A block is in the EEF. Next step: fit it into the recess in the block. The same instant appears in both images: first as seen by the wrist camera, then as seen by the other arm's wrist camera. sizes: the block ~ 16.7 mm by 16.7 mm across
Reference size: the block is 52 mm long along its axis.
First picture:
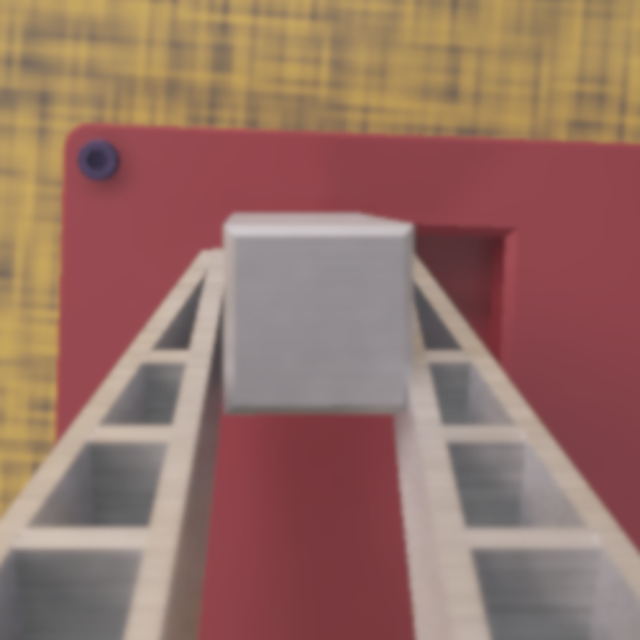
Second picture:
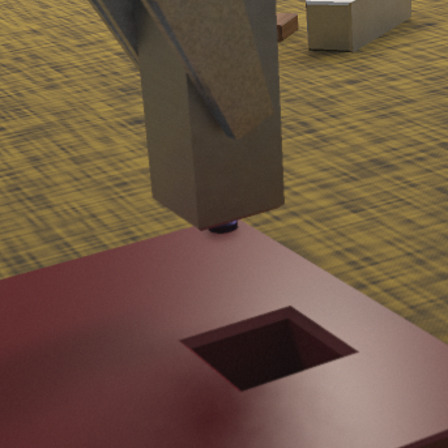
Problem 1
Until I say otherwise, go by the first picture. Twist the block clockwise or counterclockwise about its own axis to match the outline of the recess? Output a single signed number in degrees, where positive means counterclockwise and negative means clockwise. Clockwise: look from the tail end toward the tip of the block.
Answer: -2

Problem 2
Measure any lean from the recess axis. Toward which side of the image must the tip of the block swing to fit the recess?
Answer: Right

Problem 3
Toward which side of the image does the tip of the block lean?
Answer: Left

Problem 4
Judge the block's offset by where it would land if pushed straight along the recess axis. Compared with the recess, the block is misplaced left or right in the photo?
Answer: Left

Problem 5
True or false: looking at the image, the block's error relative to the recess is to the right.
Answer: False

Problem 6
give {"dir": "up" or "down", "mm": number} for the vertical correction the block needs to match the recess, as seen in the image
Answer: {"dir": "down", "mm": 4.5}

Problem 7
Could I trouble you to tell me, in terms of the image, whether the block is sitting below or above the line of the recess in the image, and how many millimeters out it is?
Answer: Above, 4.5 mm
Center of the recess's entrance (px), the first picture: [440, 299]
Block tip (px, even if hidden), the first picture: [296, 277]
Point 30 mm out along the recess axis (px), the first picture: [468, 321]
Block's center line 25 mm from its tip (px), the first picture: [305, 293]
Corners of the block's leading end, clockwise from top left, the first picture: [239, 221], [352, 220], [352, 333], [239, 334]
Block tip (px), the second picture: [217, 205]
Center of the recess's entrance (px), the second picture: [266, 346]
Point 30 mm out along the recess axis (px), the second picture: [252, 172]
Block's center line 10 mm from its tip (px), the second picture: [214, 151]
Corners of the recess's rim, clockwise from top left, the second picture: [189, 341], [287, 310], [346, 351], [243, 385]
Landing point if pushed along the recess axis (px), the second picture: [226, 296]
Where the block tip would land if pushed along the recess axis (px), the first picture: [297, 269]

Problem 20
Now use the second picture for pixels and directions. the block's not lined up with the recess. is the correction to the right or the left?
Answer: to the right

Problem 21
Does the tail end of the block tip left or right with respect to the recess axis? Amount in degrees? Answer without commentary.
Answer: 1 degree right
